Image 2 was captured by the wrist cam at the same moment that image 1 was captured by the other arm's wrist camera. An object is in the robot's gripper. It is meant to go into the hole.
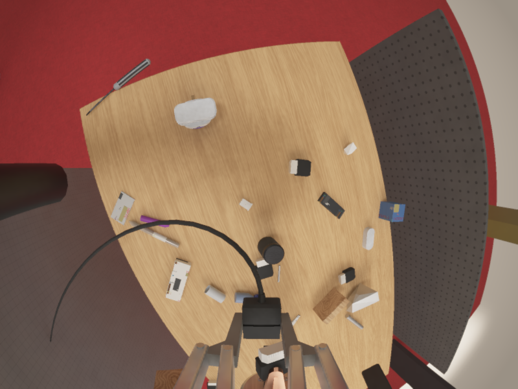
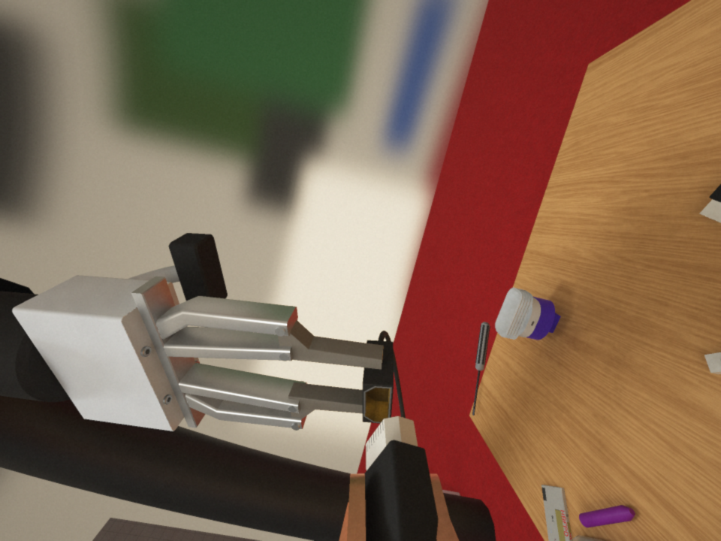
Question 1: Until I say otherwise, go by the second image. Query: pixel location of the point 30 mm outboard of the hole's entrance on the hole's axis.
(373, 475)
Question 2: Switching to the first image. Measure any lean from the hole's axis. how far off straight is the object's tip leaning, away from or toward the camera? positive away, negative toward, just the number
-5°
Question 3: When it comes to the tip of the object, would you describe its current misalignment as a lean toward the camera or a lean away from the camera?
Toward
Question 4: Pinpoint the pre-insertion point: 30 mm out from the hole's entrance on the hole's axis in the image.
(261, 359)
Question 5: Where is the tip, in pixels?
(274, 348)
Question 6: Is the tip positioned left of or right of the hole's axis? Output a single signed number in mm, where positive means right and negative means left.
9.9
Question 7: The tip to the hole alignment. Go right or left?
Left
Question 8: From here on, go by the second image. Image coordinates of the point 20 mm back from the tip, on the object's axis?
(391, 492)
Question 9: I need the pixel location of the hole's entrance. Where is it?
(377, 405)
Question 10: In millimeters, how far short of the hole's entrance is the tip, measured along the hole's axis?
20.3 mm
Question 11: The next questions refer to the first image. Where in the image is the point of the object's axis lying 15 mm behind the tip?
(273, 359)
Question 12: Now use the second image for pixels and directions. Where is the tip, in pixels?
(386, 434)
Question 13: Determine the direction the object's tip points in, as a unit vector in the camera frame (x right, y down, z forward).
[0.00, -0.47, 0.88]
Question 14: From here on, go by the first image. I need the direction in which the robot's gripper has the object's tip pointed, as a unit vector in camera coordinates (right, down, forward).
[-0.01, -0.99, -0.13]
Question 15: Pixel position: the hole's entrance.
(261, 333)
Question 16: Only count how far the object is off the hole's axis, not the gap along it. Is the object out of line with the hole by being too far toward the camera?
No
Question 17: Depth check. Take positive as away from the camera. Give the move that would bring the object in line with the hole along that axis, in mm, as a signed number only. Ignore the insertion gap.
-4.7
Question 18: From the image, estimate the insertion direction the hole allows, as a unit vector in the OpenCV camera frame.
[0.00, -1.00, -0.05]
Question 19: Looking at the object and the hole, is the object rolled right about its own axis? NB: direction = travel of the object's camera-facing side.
Yes
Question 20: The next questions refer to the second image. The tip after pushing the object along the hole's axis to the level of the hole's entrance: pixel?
(387, 390)
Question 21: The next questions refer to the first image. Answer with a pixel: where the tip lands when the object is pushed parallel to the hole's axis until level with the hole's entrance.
(274, 330)
